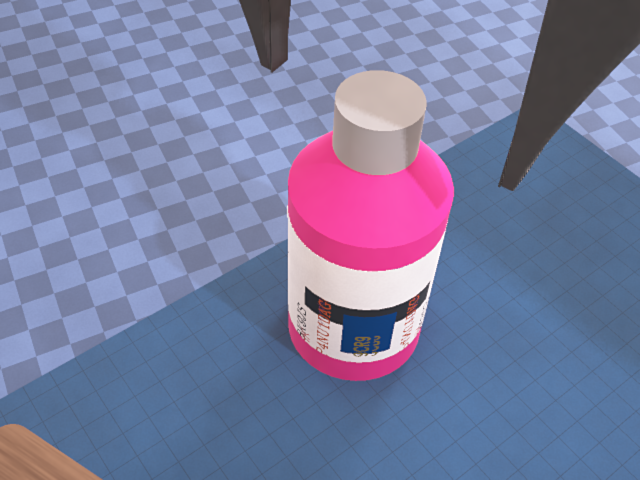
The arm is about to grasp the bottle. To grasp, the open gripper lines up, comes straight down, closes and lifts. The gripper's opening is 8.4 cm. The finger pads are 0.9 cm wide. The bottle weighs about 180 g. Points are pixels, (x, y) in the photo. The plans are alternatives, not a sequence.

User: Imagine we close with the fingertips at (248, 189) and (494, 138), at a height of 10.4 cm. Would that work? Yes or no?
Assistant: Yes

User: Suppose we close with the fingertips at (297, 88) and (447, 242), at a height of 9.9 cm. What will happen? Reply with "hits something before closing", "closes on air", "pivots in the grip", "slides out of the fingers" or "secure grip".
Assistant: secure grip

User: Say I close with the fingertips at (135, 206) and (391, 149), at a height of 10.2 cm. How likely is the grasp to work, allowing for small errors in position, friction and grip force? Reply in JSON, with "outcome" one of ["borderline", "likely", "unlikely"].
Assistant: {"outcome": "unlikely"}

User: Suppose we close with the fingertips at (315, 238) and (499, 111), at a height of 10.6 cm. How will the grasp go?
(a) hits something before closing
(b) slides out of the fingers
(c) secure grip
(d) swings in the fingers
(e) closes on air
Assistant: b

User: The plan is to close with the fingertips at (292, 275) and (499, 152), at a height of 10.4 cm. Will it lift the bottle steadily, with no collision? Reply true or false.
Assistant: false

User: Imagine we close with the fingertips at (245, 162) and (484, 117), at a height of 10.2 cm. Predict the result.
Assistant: It's held firmly, and lifts cleanly.

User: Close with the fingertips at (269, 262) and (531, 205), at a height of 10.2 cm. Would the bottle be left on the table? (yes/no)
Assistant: yes

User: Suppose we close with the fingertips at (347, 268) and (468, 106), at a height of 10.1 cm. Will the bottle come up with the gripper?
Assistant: No.

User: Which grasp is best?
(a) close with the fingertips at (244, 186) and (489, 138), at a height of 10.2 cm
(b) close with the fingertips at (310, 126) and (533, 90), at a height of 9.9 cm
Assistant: (a)

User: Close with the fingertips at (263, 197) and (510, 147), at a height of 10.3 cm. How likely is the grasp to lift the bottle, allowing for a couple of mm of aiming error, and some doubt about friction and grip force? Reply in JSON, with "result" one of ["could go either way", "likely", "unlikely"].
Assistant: {"result": "could go either way"}
